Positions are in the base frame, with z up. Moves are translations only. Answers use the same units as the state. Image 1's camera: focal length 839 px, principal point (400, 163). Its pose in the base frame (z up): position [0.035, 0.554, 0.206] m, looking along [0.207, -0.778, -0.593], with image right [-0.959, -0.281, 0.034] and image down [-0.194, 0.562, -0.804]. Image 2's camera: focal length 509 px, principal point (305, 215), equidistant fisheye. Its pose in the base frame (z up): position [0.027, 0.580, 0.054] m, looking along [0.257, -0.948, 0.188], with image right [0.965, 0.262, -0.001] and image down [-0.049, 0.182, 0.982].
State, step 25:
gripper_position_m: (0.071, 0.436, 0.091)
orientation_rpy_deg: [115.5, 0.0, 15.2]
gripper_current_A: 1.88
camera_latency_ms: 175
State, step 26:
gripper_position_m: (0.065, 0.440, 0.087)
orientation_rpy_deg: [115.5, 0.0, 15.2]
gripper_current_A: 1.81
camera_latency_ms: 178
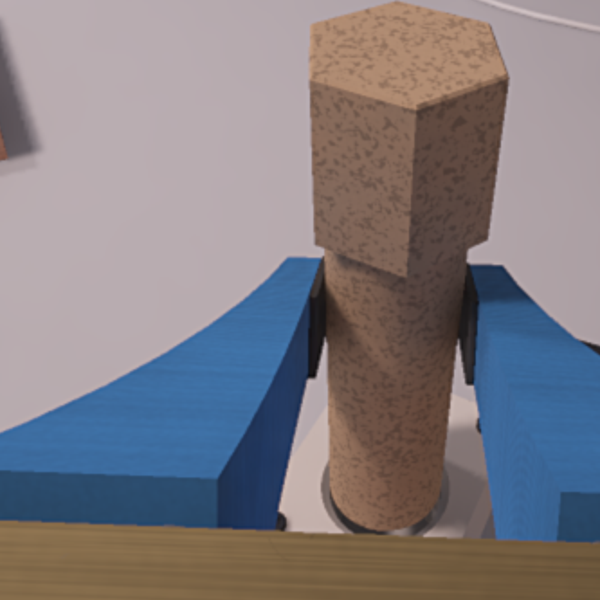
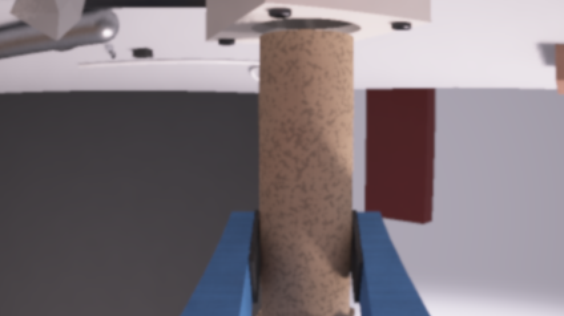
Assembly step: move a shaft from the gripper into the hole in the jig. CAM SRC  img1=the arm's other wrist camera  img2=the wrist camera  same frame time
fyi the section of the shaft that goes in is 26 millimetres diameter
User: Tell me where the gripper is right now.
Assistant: (0.065, 0.440, 0.087)

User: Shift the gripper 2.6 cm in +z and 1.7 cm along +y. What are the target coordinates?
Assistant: (0.065, 0.457, 0.113)

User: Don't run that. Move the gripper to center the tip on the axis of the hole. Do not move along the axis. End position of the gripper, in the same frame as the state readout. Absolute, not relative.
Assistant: (0.065, 0.440, 0.087)
